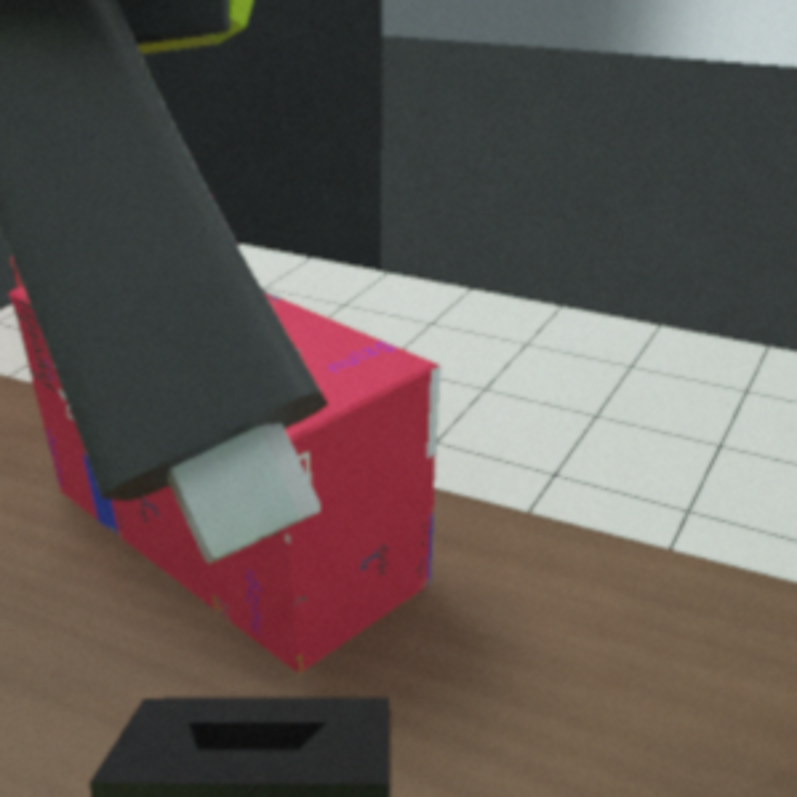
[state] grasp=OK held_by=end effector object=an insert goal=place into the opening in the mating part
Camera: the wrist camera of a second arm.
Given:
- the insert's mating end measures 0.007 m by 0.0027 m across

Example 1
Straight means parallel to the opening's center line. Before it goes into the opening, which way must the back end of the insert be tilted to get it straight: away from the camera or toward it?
The back end must be tilted 17° toward the camera.

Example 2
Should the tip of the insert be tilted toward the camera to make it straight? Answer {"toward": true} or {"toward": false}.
{"toward": false}

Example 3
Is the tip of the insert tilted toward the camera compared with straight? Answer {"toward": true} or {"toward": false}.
{"toward": true}

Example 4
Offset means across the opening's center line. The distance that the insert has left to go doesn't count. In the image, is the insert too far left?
No

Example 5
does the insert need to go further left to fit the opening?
yes

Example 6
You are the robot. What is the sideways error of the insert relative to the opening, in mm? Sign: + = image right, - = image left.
+1.1 mm

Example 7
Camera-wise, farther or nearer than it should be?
Nearer

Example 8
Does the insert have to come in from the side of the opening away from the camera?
No

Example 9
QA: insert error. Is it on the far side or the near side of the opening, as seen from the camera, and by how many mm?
Near side, 0.8 mm

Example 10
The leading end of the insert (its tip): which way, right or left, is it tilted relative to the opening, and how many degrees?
Right, 22°

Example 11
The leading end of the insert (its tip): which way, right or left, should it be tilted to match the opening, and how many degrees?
Left, 22°
